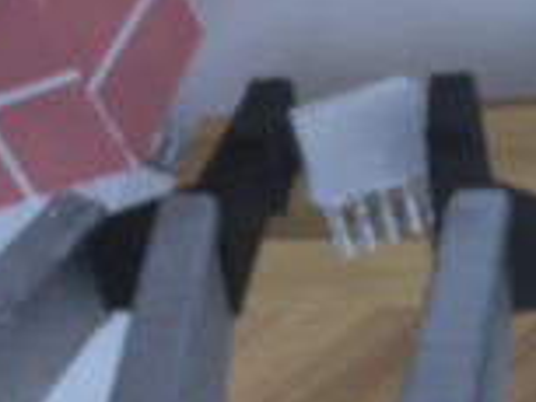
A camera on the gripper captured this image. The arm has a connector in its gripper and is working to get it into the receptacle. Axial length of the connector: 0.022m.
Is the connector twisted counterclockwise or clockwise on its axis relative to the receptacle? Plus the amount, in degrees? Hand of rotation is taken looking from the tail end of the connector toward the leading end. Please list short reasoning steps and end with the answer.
Across its leading end, its midline runs from (342, 254) to (439, 220)
Matched to the receptacle, that would run from (341, 248) to (442, 226)
So it's rolled about 24° counterclockwise
So: counterclockwise, 24°
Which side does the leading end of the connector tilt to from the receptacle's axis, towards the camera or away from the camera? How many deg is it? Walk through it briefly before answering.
If it were straight, the connector would be seen about 53° from end-on
It's seen about 73° from end-on
Its tail end leans 73 - 53 = 20° away from the camera, so its leading end points towards the camera
So: towards, 20°
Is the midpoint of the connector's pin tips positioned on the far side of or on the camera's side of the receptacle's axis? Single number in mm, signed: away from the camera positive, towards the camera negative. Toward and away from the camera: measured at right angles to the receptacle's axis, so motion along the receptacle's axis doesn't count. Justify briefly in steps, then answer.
Leading end at (391, 237), receptacle at (398, 208)
Gap along the axis ≈ 4.2 mm
Pushed straight in, it lands at (394, 260)
Its miss has a component of 51.3 px towards the camera
Scale that way ≈ 3.87 px/mm
Offset = 51.3 / 3.87 = 13.3 mm
So: -13.3
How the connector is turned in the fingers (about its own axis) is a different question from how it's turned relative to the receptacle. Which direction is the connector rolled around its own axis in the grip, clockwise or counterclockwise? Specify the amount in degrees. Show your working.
Across its leading end, its midline runs from (342, 254) to (439, 220)
Square in the fingers, that would run from (340, 248) to (442, 225)
So it's rolled about 22° counterclockwise
So: counterclockwise, 22°
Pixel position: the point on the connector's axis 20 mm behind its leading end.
(352, 108)
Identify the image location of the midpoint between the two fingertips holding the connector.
(364, 115)
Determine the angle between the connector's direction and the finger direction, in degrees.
105°
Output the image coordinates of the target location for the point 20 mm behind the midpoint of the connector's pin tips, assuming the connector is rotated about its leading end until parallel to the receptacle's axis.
(377, 121)
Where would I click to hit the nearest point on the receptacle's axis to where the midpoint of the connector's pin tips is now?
(395, 186)
